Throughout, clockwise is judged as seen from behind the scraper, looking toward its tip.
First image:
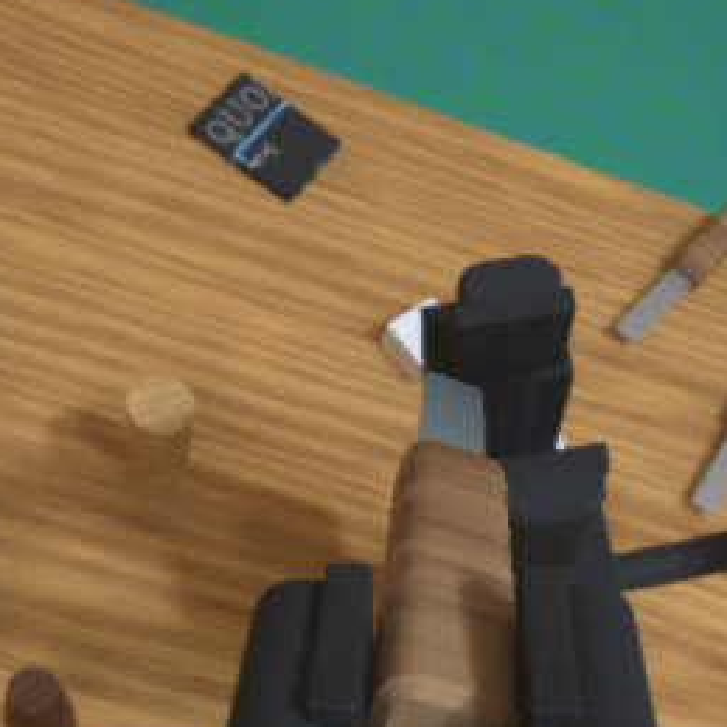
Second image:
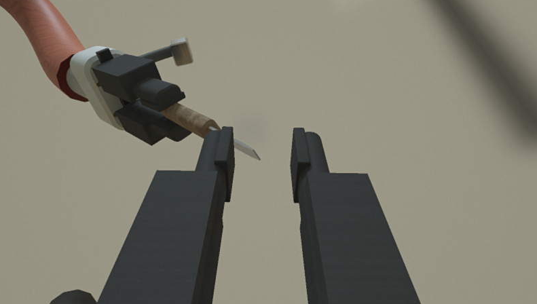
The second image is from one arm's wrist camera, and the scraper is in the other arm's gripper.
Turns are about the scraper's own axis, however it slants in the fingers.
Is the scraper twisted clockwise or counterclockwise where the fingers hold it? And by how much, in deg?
Clockwise, 18°
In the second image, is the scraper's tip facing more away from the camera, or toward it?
Toward
